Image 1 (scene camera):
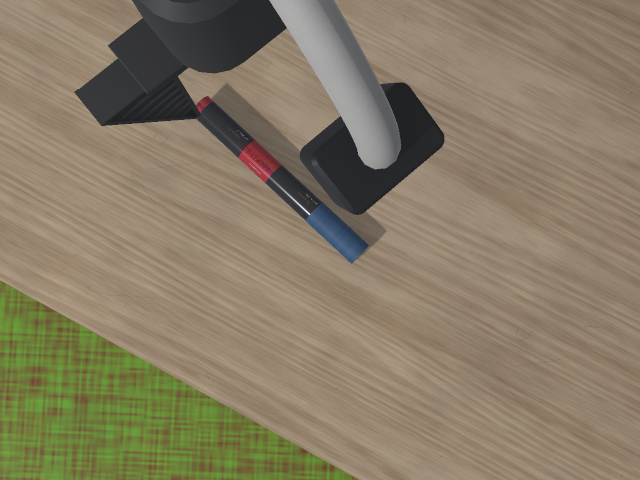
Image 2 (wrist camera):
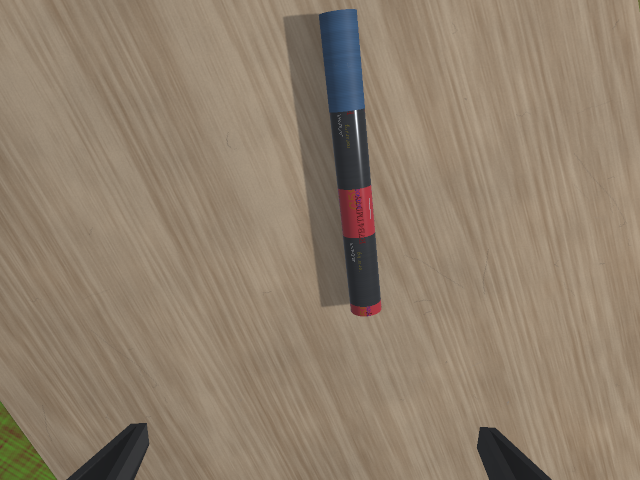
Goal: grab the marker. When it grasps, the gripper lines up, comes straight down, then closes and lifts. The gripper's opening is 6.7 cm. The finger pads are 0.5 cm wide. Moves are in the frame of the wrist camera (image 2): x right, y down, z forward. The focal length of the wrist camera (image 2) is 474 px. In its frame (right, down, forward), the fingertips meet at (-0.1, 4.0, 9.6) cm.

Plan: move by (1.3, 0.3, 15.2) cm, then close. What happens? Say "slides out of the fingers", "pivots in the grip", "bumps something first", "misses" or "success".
misses
